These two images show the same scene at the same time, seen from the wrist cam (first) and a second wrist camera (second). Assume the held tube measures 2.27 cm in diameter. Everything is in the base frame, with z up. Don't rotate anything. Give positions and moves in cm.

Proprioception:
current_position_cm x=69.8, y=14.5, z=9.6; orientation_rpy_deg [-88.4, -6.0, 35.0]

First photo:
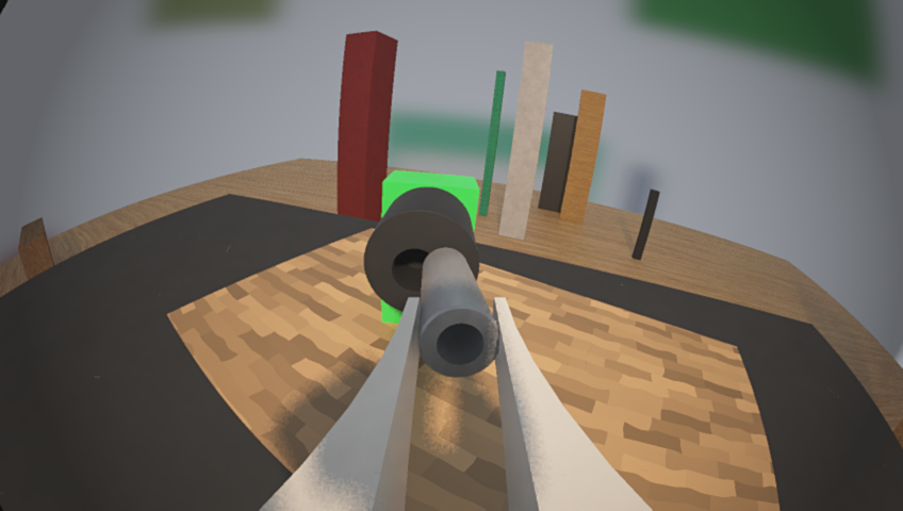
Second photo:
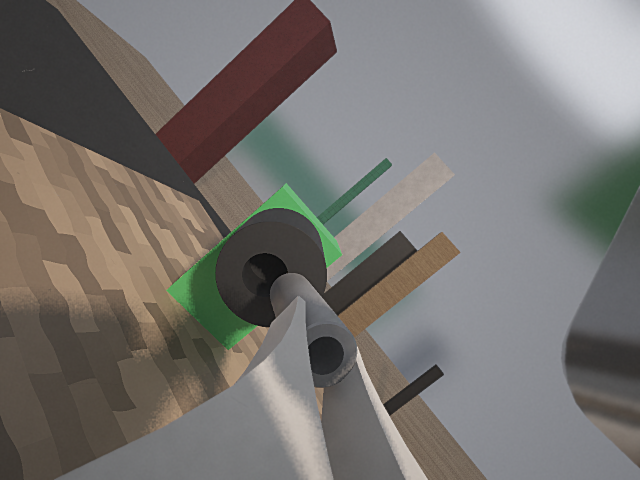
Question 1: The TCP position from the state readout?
x=69.8, y=14.5, z=9.6
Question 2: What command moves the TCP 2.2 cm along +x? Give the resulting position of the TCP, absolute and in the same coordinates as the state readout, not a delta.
x=72.0, y=14.5, z=9.6
